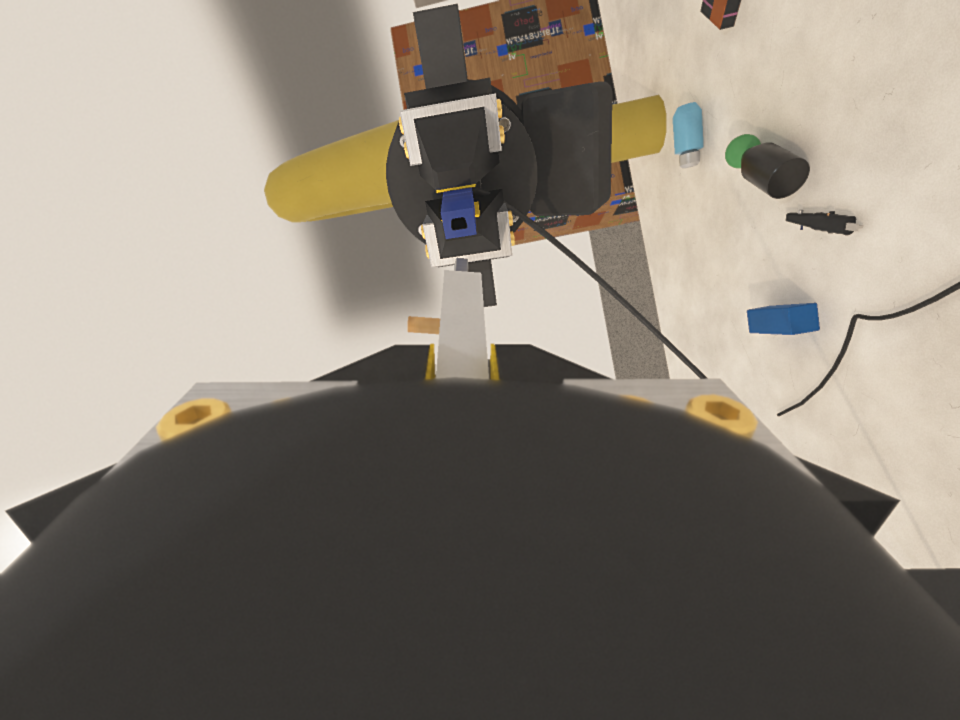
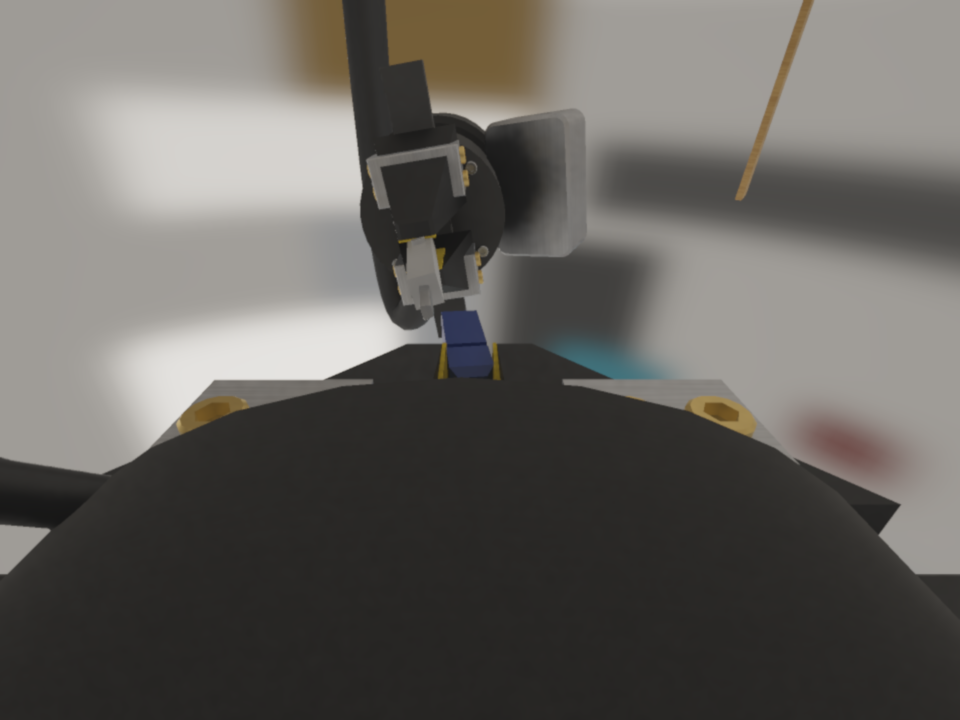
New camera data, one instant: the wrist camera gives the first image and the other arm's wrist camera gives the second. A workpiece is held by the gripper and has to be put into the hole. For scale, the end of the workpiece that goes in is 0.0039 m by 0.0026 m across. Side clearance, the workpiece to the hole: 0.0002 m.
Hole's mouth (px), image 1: [458, 223]
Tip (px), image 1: [461, 262]
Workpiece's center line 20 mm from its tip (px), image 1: [461, 299]
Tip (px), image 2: [427, 312]
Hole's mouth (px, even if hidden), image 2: [459, 329]
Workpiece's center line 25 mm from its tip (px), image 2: [424, 276]
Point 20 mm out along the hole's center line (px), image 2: [451, 295]
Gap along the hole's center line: 0.011 m
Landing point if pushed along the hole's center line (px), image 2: [428, 332]
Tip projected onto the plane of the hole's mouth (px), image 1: [461, 246]

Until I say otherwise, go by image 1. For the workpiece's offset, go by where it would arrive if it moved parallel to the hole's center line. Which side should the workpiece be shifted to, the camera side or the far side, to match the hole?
The camera side, 7 mm.

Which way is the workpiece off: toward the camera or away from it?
Away from the camera, 7 mm.

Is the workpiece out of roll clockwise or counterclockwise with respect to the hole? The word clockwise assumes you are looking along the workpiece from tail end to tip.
Clockwise
